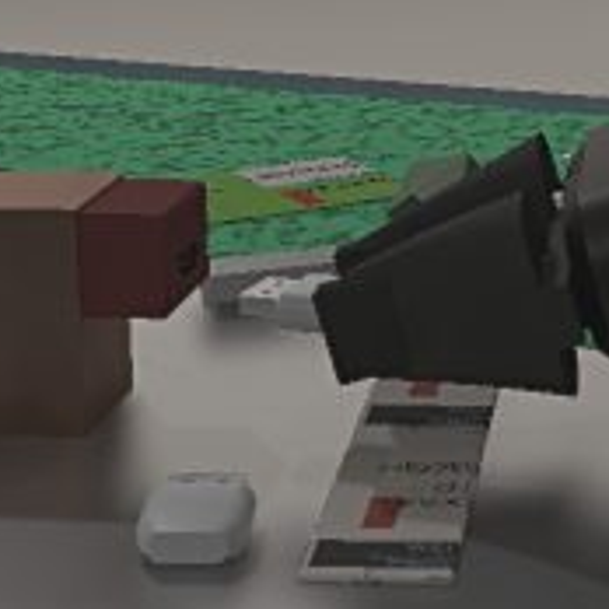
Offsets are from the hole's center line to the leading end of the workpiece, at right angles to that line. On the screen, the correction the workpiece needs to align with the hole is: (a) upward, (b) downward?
(a) upward
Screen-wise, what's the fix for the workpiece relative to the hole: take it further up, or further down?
Take it further up on the screen.
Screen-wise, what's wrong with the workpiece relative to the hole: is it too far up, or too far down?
It's too far down on the screen.
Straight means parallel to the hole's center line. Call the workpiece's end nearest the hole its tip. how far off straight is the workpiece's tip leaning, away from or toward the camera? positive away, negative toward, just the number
+10°
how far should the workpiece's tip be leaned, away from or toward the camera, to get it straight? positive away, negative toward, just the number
-10°
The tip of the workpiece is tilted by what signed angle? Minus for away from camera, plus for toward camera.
-10°
